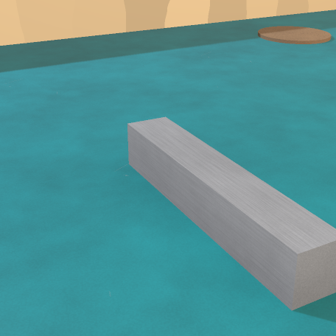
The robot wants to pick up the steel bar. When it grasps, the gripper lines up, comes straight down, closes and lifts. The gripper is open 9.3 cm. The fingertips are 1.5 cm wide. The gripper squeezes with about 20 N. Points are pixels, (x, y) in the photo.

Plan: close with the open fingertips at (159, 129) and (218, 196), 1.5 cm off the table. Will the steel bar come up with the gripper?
No
